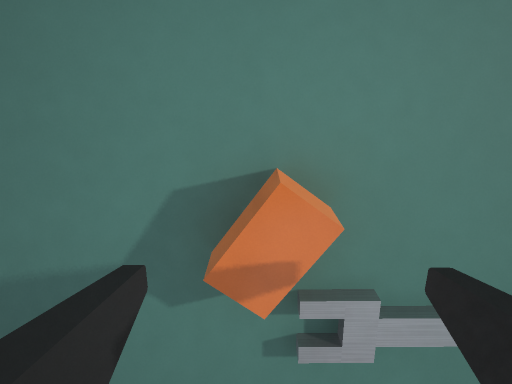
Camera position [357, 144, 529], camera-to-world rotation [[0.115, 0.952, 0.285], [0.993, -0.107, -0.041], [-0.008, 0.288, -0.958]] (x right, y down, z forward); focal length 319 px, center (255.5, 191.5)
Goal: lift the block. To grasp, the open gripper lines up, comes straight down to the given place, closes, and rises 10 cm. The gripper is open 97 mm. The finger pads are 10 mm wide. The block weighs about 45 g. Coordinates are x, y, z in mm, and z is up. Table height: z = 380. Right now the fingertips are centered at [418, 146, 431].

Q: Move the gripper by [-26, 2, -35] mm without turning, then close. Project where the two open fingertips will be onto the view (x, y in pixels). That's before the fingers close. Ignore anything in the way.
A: [164, 178] and [391, 180]

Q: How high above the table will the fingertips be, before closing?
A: 17 mm

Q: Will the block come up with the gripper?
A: No.
